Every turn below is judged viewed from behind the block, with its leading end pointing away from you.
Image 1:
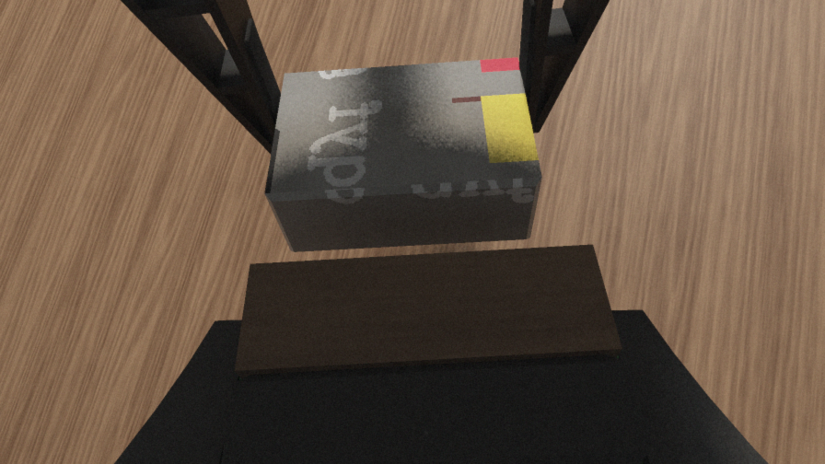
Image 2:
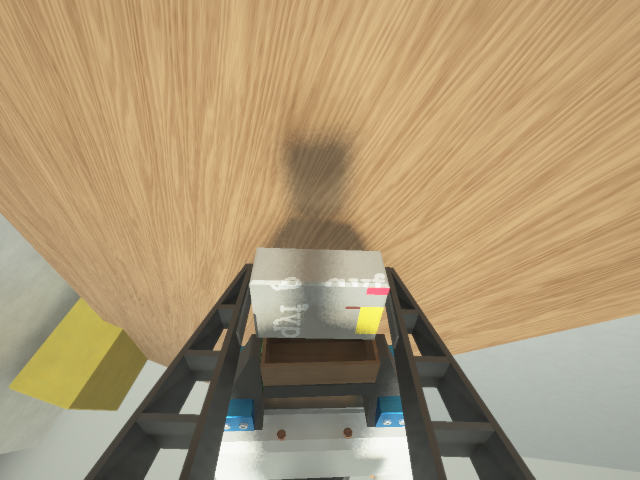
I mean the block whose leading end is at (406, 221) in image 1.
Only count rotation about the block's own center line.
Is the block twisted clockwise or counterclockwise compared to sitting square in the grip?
Counterclockwise
